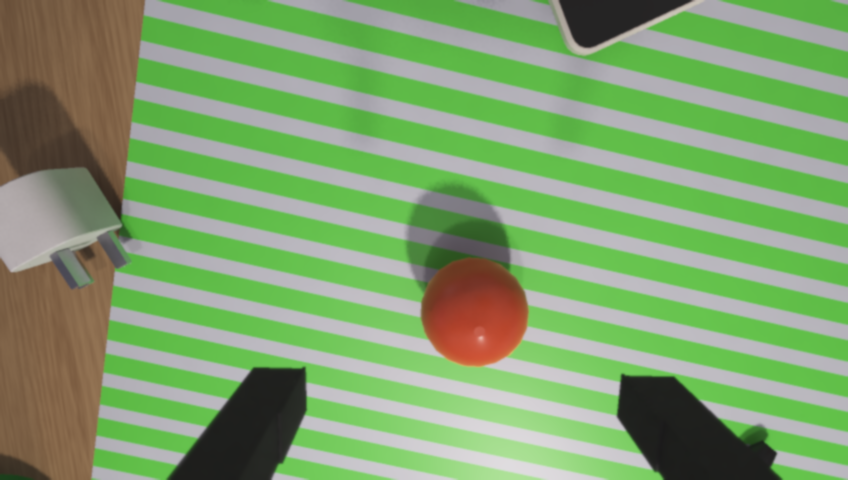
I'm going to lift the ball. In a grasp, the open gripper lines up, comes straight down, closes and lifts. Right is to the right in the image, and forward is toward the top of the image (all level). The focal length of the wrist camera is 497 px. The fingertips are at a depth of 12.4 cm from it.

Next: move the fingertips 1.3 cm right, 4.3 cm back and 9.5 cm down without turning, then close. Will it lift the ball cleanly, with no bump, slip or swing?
No

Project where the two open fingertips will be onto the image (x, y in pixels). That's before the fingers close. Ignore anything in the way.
(388, 374) and (560, 377)

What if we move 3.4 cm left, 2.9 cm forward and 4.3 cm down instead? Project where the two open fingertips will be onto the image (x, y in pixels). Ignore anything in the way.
(230, 241) and (470, 247)

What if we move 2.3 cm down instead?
(325, 351) and (589, 356)
